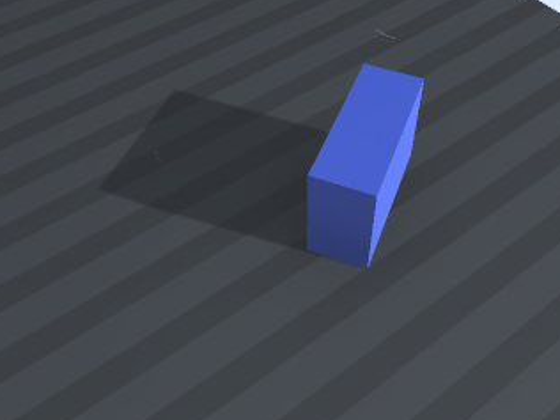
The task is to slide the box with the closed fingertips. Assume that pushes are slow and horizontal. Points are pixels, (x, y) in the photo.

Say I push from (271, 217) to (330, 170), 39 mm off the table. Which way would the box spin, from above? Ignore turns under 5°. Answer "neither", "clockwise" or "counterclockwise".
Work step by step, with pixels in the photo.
In the photo, it goes mostly right.
The center of mass is at (365, 163). Projected to the push's height, it's at (368, 140).
The push's line passes through the center of mass.
Pushing right, through the center of mass, slides it with almost no turn.
Answer: neither
